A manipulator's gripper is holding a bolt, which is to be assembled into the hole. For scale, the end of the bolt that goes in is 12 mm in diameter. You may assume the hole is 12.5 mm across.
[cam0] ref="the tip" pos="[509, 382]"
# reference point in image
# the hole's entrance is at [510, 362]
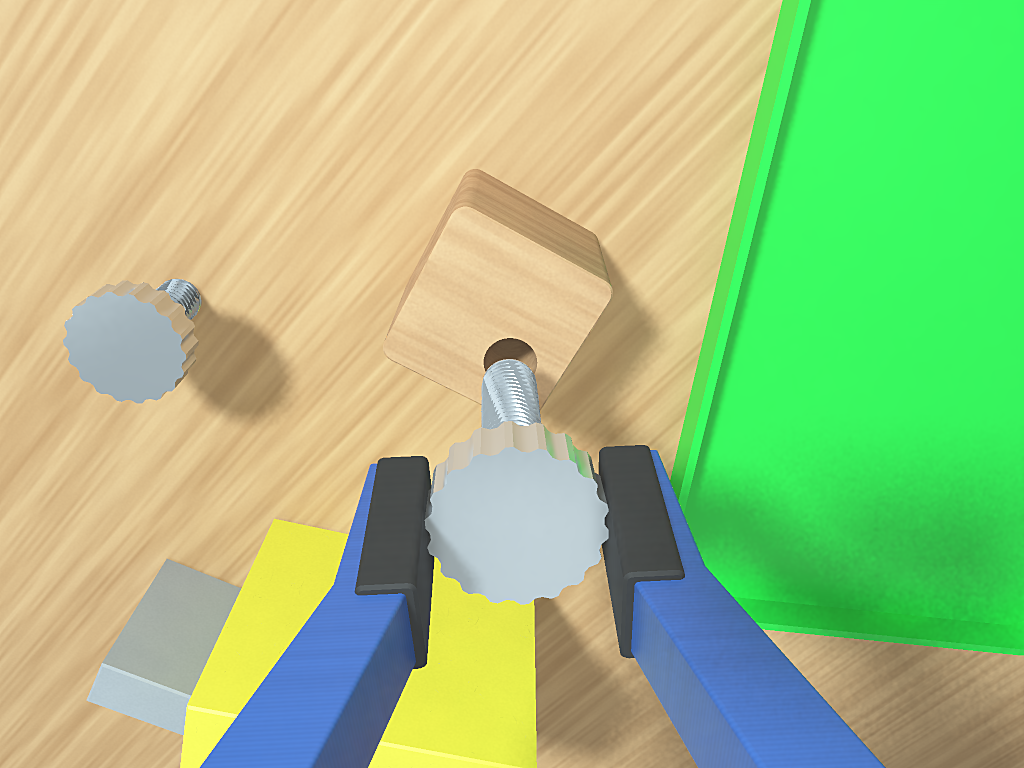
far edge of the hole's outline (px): [509, 387]
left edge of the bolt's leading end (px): [482, 382]
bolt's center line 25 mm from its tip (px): [512, 435]
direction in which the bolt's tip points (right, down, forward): [-0.03, -0.40, 0.92]
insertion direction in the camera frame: [0.01, -0.43, 0.90]
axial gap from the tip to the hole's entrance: 12 mm
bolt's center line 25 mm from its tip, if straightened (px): [506, 439]
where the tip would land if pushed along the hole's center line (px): [509, 360]

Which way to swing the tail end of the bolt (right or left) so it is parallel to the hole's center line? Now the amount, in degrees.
2° left

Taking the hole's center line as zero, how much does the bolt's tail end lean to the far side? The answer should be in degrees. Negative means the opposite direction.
-2
